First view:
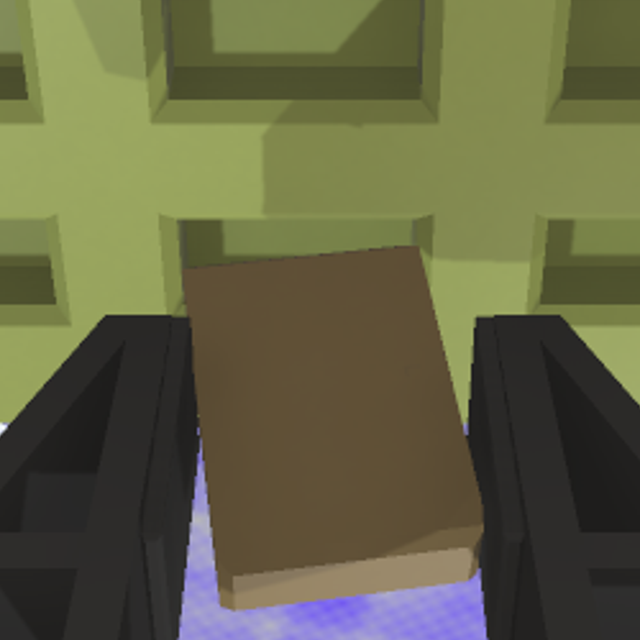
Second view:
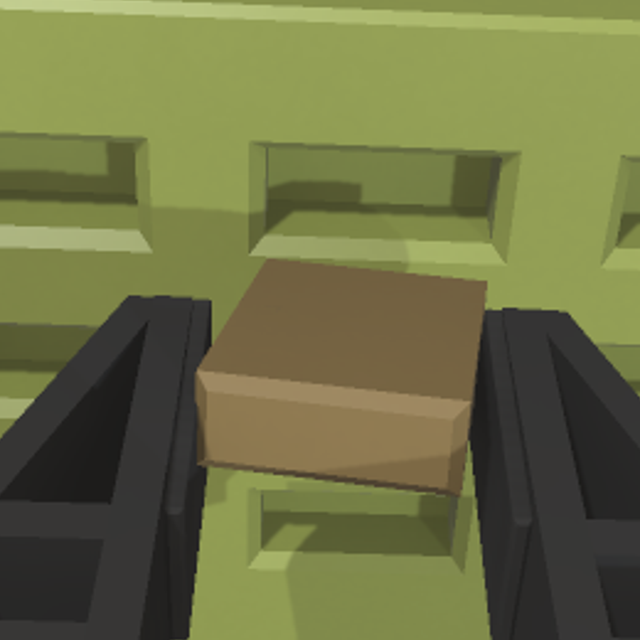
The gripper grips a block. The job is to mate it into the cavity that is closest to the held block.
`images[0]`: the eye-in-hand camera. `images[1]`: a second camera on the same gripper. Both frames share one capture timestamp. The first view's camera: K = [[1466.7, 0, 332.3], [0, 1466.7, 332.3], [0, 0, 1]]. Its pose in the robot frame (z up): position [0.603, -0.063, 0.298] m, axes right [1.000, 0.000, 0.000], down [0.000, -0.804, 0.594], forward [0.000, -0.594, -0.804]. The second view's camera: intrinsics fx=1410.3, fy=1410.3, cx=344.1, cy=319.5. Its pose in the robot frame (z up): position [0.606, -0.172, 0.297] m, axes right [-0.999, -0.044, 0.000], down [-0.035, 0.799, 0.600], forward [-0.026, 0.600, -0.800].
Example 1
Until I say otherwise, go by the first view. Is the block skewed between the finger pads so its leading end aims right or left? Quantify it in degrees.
Left, 8.6°

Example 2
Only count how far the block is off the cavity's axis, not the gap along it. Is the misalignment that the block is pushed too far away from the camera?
No

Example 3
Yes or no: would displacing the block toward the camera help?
No

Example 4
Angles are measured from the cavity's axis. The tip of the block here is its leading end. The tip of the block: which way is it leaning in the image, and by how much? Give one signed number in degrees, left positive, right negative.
9.3°

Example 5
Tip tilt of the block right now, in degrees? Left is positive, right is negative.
+9.3°

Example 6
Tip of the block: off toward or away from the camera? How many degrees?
Toward, 16.1°

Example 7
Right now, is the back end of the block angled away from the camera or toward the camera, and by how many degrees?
Away from the camera, 16.1 degrees
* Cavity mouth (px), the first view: x=297, y=271
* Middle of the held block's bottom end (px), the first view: x=299, y=276
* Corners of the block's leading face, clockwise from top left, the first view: x=194, y=266, x=403, y=245, x=399, y=286, x=197, y=307
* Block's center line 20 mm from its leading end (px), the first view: x=348, y=552
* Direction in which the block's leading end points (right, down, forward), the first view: [-0.15, -0.79, 0.60]
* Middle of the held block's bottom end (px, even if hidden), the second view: x=374, y=305
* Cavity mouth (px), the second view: x=381, y=205
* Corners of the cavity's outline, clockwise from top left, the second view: x=264, y=156, x=503, y=165, x=492, y=251, x=263, y=243
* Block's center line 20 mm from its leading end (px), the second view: x=331, y=427
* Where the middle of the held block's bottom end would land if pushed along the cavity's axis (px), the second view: x=373, y=252
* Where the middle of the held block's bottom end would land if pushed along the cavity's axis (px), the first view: x=301, y=222
